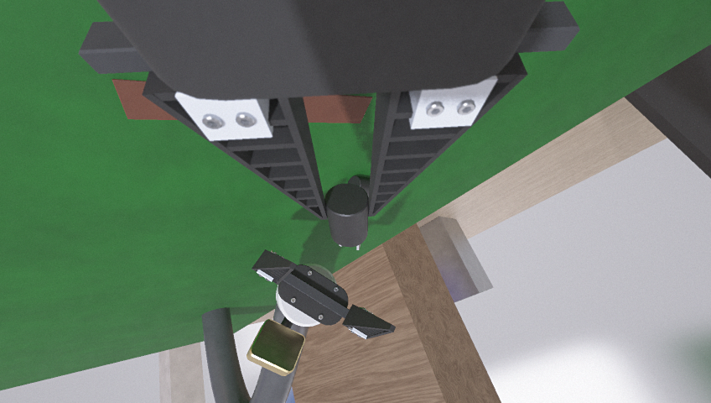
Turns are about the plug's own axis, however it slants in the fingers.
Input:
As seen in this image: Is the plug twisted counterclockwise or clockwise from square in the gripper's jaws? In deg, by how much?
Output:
Clockwise, 19°
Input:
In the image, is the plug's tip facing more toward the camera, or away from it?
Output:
Away
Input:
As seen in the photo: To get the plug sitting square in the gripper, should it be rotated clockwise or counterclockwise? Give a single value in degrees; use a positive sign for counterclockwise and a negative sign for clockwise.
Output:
19
